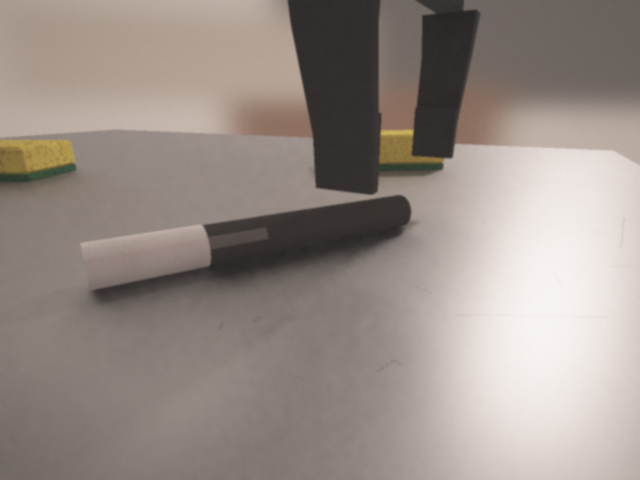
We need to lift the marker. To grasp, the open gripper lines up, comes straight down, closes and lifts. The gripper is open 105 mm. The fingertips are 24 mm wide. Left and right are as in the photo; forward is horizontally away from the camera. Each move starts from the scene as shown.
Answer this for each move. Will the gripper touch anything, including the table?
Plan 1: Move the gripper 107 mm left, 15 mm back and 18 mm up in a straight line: No.
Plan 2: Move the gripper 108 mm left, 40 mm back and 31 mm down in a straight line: Yes.
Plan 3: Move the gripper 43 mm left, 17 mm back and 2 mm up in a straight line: No.
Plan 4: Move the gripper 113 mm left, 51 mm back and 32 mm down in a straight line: Yes.
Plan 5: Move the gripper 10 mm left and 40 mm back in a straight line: No.
